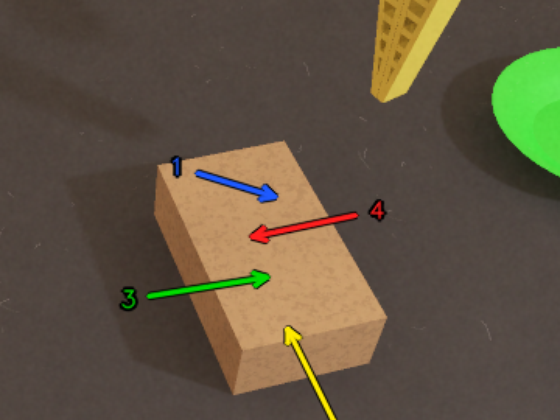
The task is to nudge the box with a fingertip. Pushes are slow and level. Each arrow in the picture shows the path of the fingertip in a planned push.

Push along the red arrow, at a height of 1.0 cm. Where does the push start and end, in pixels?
From (355, 215) to (252, 236)

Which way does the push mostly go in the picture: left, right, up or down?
left

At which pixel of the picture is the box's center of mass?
(260, 261)

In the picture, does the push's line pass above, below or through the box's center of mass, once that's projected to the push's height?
Above it

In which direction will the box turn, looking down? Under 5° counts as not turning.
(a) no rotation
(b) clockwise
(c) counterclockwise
c
